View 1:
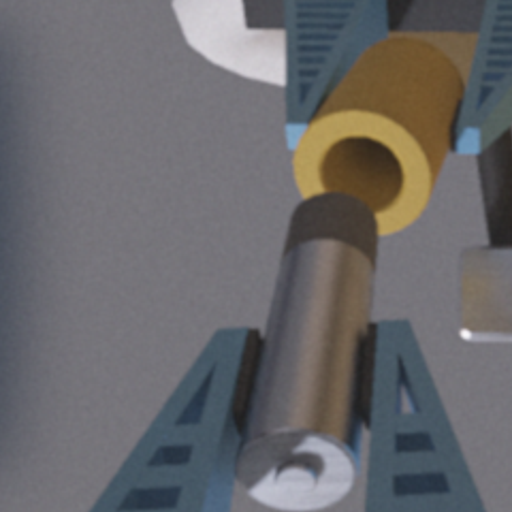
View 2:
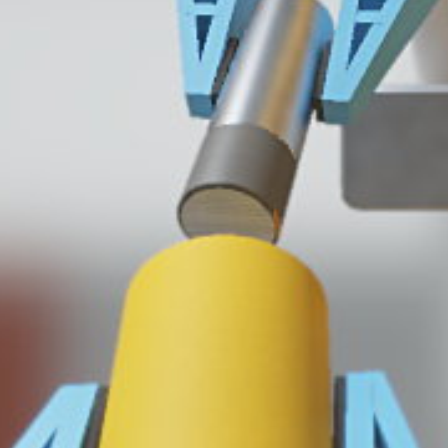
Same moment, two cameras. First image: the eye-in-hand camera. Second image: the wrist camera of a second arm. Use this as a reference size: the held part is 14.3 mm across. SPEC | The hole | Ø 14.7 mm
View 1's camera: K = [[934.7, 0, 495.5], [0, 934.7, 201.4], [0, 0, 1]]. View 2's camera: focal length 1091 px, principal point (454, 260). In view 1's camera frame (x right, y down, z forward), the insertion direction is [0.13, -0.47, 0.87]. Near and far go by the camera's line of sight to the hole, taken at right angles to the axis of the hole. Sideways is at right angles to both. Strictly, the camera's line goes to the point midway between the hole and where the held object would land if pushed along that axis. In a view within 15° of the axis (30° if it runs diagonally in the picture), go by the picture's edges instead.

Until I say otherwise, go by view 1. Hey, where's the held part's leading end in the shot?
(334, 227)
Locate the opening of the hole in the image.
(362, 174)
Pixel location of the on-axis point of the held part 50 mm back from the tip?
(297, 473)
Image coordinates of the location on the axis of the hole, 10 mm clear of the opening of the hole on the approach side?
(347, 202)
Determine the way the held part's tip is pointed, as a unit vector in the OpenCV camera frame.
[-0.06, -0.55, 0.84]
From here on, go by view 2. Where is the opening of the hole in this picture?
(228, 311)
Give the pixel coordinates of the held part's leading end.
(228, 224)
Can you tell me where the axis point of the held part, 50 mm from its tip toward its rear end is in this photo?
(293, 24)
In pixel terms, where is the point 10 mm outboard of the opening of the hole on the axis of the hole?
(232, 260)
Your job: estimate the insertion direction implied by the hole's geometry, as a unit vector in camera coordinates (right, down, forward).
[0.11, 0.63, -0.76]
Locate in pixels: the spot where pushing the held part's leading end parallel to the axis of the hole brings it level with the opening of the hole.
(222, 302)
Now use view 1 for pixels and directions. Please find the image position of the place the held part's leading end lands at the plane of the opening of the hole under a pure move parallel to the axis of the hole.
(359, 182)
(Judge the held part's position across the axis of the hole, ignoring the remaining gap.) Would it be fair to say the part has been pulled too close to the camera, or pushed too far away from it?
pushed
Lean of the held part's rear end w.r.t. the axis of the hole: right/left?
Right
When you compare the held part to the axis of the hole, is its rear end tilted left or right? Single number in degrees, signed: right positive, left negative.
11
